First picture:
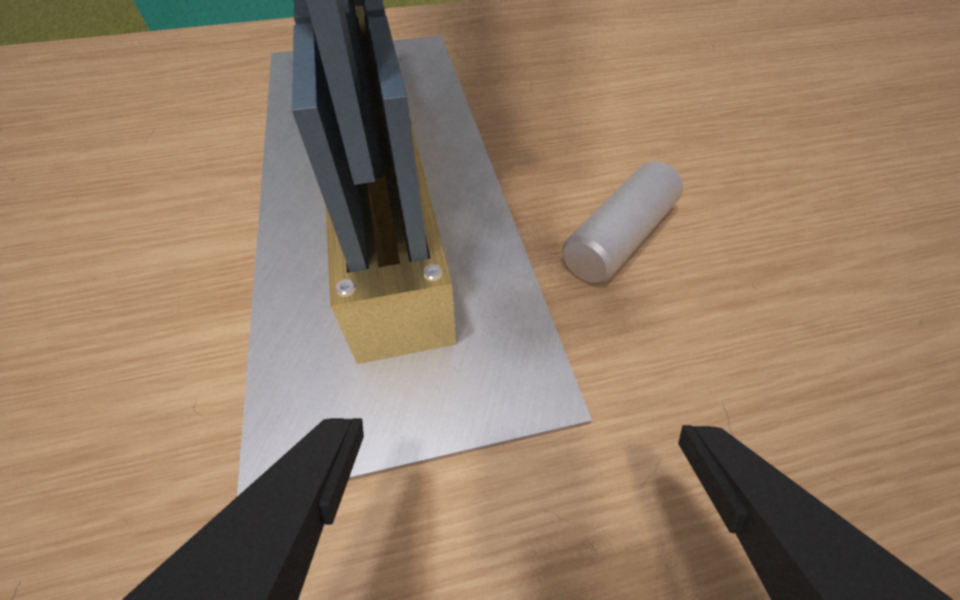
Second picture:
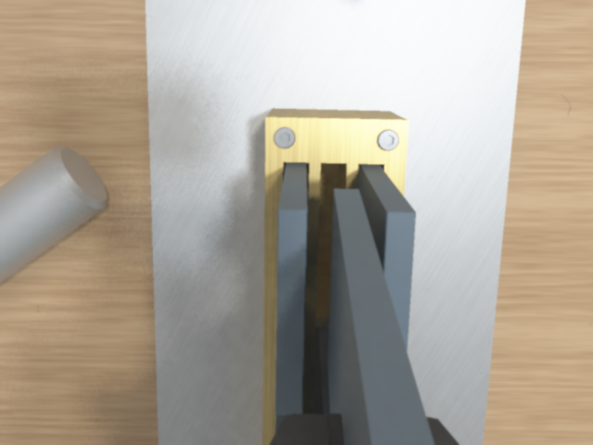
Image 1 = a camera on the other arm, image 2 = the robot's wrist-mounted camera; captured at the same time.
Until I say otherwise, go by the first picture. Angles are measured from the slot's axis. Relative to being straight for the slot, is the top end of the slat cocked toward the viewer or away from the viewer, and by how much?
Away from the viewer, 3°
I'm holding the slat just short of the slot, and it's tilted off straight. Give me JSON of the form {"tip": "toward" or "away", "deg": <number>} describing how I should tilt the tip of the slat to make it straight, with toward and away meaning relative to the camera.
{"tip": "away", "deg": 3}
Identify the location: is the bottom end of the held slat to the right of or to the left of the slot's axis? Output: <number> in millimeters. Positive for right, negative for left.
-1
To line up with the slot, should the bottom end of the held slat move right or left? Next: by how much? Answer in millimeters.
1 mm right
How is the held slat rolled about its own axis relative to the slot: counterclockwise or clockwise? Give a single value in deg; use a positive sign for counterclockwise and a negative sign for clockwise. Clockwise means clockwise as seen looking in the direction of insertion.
0
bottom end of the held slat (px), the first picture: (359, 140)
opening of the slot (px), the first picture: (382, 218)
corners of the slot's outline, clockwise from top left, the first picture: (366, 180), (385, 177), (400, 263), (378, 267)
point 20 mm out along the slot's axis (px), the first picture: (372, 176)
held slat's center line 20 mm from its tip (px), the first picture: (345, 76)
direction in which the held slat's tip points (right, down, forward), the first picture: [0.00, 0.64, 0.77]
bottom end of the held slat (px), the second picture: (342, 278)
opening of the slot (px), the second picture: (331, 242)
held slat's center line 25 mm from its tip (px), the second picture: (348, 323)
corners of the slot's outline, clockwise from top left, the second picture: (320, 162), (347, 163), (341, 317), (316, 316)
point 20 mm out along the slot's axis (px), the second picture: (334, 261)
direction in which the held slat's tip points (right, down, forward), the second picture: [0.02, -0.29, 0.96]
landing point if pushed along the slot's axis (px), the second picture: (335, 242)
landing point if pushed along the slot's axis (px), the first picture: (378, 219)
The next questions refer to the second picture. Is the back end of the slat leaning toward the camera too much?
No
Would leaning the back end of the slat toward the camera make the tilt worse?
No
